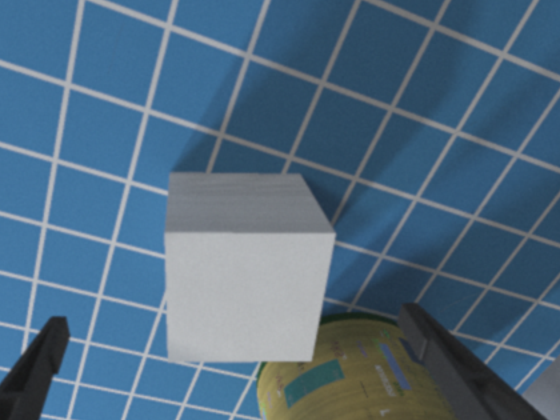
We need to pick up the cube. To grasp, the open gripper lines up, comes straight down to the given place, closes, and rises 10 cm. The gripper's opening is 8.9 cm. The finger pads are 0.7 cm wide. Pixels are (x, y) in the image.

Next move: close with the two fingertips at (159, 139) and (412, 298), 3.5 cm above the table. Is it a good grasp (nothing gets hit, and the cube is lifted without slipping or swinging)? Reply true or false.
false
